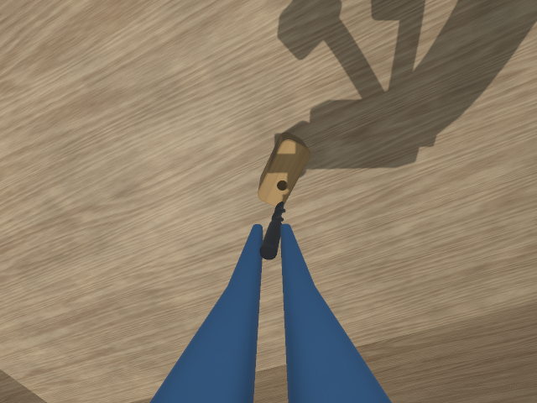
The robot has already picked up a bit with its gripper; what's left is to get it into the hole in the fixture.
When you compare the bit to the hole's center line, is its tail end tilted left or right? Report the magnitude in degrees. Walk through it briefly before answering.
Leading end at (281, 206)
50 mm back along its center line: (275, 227)
If it were straight, that would be at (283, 238)
The difference has a component of 7.4 px left
At about 1.61 px/mm, that's 7.4 / 1.61 = 4.6 mm
Its tail end leans asin(4.6 / 50) = 5° that way, so its leading end points right
Answer: left, 5 degrees
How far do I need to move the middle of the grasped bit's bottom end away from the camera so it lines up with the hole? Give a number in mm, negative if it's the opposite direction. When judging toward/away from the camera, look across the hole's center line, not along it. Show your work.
Leading end at (281, 206), hole at (282, 185)
Gap along the axis ≈ 8.4 mm
Pushed straight in, it lands at (281, 202)
Its miss has a component of 16.6 px away from the camera
Scale that way ≈ 1.12 px/mm
Offset = 16.6 / 1.12 = 14.8 mm
Answer: -14.8
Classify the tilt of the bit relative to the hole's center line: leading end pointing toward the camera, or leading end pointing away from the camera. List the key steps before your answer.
If it were straight, the bit would be seen about 24° from end-on
It's seen about 16° from end-on
Its tail end leans 24 - 16 = 8° toward the camera, so its leading end points away from the camera
Answer: away
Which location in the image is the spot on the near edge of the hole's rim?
(281, 180)
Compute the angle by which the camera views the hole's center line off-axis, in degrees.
19 degrees
